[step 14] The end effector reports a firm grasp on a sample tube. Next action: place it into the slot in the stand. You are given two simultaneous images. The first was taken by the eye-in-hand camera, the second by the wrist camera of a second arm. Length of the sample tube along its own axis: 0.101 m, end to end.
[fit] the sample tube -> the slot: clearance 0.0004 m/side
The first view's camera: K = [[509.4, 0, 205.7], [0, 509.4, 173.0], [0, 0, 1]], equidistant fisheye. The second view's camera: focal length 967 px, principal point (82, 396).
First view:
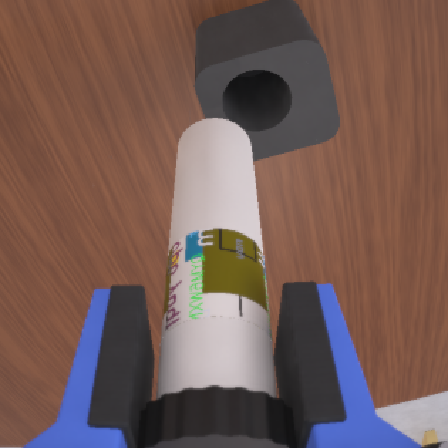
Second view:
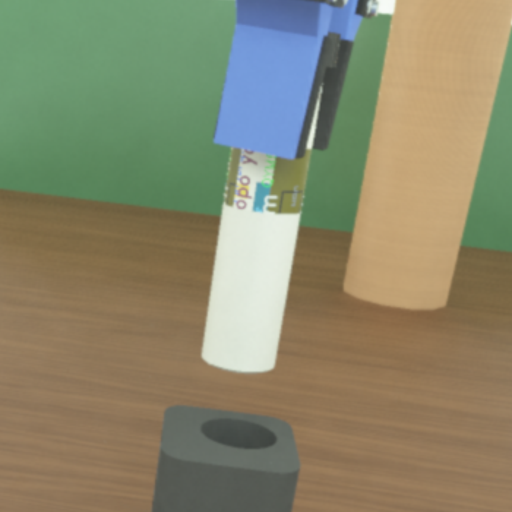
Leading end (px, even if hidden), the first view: (214, 148)
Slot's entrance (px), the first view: (257, 101)
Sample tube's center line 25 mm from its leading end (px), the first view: (215, 198)
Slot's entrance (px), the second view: (238, 433)
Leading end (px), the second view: (237, 363)
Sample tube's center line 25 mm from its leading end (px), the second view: (249, 287)
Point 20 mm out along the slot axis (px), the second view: (248, 373)
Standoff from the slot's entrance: 17.6 mm
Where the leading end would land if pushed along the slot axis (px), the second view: (229, 413)
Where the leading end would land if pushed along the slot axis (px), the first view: (213, 120)
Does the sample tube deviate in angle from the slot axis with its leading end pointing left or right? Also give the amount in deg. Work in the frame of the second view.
0 degrees
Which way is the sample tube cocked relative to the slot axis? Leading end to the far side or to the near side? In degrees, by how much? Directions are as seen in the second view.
1 degree to the near side
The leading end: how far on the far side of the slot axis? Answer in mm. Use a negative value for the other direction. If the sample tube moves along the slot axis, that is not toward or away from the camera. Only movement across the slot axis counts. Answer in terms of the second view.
+16.2
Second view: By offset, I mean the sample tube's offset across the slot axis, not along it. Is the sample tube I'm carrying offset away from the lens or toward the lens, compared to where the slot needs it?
It's offset away from the lens.
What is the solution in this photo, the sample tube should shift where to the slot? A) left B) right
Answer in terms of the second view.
B
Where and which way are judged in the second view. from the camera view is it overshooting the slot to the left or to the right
to the left
